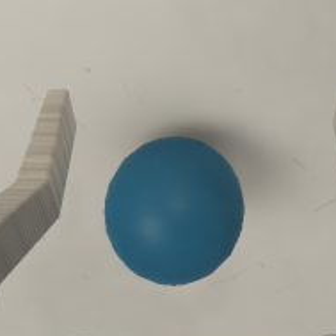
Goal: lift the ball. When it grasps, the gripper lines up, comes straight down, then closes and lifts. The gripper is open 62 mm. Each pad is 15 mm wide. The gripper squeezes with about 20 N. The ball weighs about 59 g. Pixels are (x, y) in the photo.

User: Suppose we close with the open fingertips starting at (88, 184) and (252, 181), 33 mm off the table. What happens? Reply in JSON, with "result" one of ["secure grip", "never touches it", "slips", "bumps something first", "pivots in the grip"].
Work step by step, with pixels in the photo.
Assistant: Way in: clear.
The fingers overlap it by 17 mm from their tips.
They meet a corner or a slope.
That's too steep for friction to hold.
Answer: {"result": "slips"}
